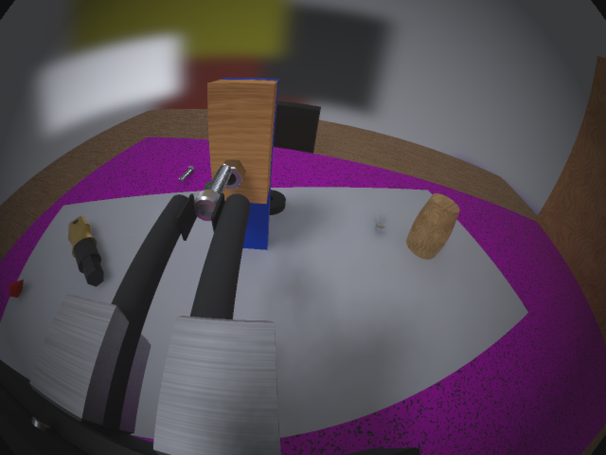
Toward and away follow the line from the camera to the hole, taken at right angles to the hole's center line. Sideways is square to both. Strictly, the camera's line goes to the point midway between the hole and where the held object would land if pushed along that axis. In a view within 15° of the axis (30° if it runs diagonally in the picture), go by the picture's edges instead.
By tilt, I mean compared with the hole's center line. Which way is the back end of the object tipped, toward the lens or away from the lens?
Toward the lens
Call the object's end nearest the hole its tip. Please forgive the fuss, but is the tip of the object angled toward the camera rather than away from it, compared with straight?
No
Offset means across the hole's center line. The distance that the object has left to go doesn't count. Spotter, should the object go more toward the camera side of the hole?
No
